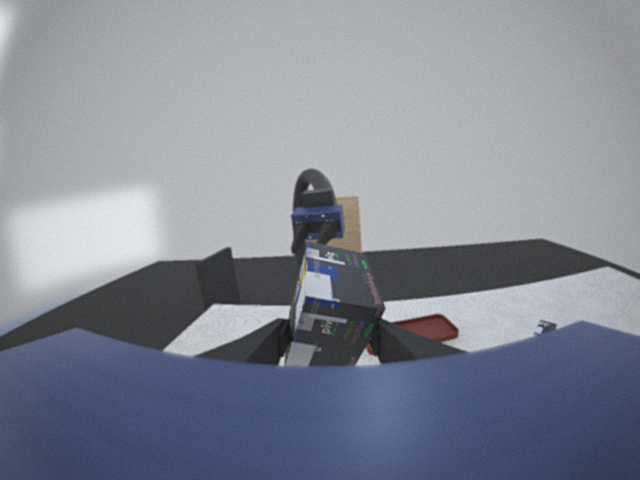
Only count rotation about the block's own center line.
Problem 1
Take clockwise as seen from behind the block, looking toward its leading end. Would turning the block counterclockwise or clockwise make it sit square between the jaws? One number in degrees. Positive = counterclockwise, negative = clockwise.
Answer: 15
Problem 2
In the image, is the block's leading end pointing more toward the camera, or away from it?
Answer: Away
